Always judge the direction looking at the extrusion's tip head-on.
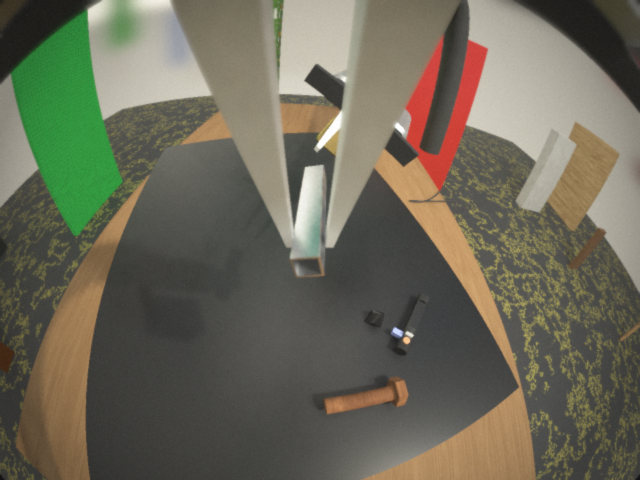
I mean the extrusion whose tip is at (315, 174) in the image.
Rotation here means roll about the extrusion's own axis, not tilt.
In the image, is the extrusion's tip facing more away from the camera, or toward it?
Away

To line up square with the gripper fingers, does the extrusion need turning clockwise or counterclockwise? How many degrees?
Counterclockwise, 10.9°
